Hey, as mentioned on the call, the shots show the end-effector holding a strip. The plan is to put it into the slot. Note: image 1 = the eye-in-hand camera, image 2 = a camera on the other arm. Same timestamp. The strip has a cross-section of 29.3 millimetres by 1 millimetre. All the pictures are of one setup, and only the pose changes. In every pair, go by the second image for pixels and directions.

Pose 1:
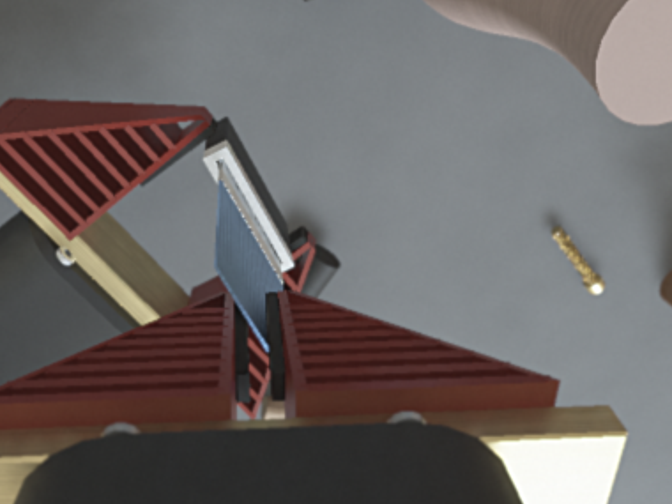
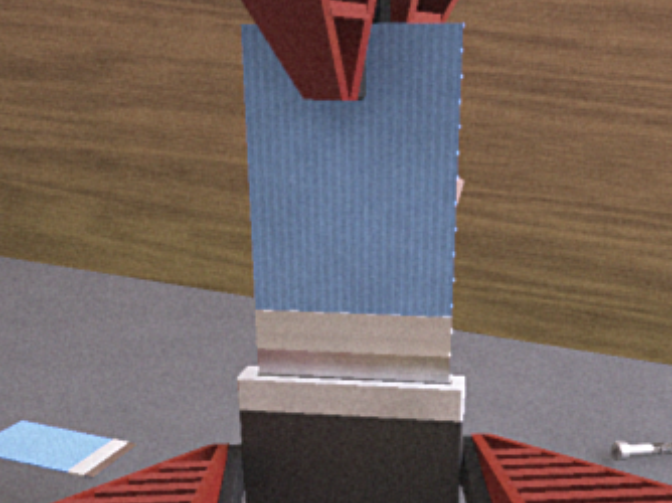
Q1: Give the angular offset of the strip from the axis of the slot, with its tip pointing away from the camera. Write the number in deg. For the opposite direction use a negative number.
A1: 0
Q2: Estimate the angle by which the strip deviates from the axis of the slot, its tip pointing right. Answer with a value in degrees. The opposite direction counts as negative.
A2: 0
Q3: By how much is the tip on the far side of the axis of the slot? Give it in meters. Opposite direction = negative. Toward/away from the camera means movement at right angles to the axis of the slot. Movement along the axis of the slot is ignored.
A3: 0.0000
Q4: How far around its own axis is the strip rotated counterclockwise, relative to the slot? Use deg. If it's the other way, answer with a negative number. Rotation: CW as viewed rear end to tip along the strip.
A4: 0
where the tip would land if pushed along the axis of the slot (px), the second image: (352, 377)
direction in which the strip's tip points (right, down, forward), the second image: [0.00, 0.93, 0.37]

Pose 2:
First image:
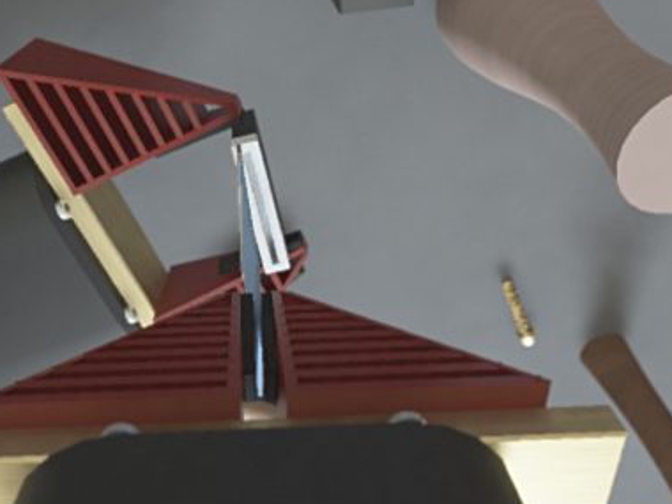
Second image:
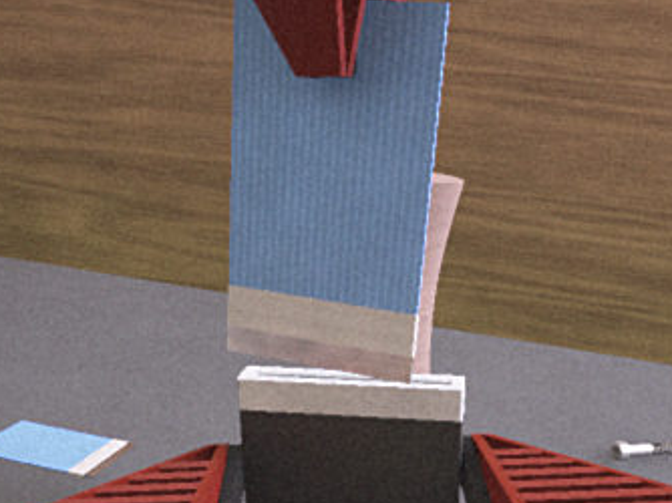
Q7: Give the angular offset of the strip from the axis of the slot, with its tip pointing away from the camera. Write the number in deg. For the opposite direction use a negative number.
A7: -1
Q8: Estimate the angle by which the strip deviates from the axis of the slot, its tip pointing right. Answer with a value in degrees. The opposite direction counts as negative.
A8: -4
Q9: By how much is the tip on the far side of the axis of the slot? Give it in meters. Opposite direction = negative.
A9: -0.0033
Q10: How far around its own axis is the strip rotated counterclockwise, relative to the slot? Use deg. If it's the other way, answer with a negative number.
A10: -13
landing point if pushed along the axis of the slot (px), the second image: (316, 385)
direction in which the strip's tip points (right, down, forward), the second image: [-0.08, 0.94, 0.34]
